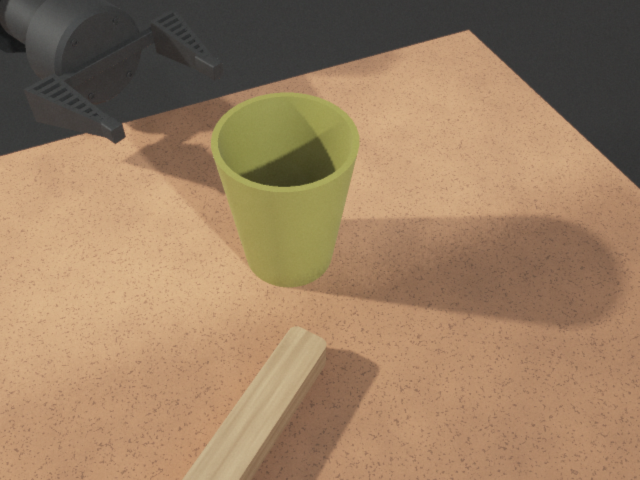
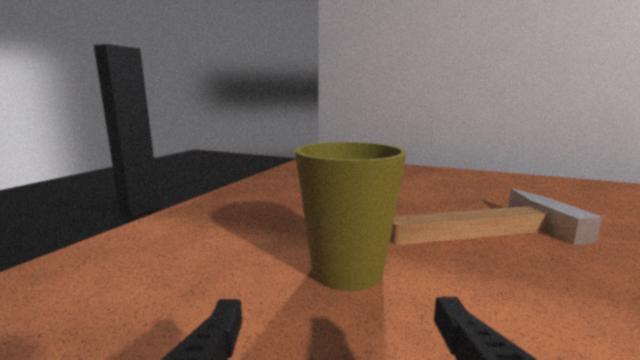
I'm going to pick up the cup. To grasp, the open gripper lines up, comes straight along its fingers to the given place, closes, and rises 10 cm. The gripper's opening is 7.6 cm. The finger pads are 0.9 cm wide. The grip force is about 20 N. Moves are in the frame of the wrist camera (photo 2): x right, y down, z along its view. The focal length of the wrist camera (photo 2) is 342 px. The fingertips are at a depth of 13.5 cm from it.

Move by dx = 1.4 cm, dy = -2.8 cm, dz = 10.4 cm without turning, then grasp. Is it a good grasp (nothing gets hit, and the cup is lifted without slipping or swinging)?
Yes
